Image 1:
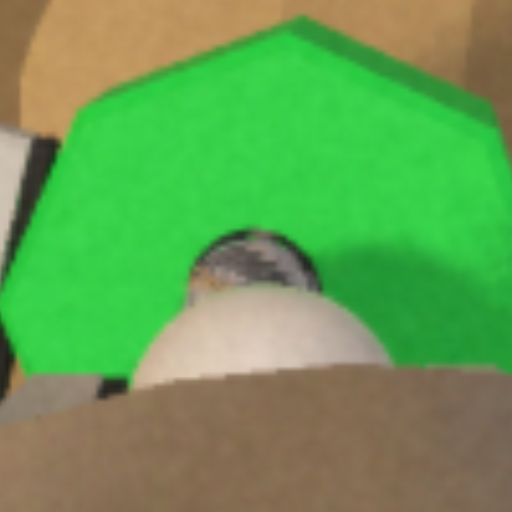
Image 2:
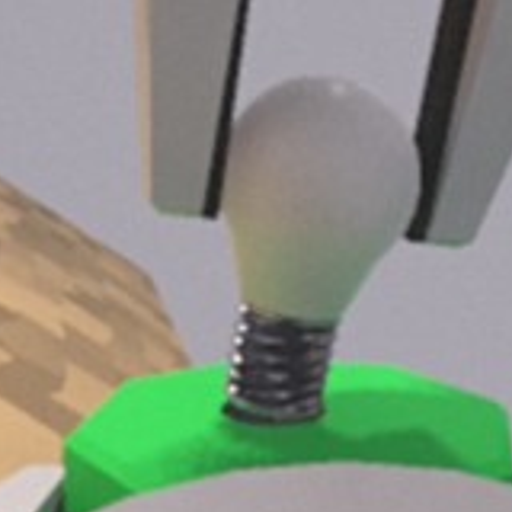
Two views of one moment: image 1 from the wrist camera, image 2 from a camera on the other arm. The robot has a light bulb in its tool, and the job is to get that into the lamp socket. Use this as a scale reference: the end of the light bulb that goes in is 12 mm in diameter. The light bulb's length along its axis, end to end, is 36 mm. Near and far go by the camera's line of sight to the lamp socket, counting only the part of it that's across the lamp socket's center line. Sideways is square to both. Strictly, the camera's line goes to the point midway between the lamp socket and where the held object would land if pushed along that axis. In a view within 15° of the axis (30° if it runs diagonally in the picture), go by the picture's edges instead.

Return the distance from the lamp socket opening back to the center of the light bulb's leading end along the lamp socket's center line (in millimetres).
1.2
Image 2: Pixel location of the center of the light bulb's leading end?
[271, 398]
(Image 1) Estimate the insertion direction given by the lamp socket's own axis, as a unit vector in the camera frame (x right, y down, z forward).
[0.14, -0.25, 0.96]
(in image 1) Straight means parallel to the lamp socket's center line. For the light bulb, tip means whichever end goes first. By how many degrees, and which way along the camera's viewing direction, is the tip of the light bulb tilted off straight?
3° toward the camera
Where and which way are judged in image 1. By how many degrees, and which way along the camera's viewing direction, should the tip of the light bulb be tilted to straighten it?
3° away from the camera
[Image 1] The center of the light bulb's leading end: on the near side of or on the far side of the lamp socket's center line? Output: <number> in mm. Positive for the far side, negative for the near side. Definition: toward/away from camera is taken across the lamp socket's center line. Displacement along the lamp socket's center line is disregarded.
0.0
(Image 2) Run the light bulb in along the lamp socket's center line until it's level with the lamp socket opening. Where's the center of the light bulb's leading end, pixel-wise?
[271, 408]
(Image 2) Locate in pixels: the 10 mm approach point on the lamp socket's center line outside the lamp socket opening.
[273, 324]
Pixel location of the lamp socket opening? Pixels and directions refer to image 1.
[254, 295]
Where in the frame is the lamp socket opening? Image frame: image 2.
[273, 408]
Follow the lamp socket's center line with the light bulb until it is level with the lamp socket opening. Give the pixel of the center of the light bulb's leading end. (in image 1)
[252, 294]
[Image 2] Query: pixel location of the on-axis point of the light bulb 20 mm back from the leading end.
[307, 229]
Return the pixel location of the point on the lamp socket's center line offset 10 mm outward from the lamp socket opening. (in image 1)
[240, 325]
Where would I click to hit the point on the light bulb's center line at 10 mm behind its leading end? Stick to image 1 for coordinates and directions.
[256, 342]
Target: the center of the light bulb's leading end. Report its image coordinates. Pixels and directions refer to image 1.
[250, 298]
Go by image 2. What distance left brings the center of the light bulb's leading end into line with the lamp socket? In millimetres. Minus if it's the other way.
-0.2
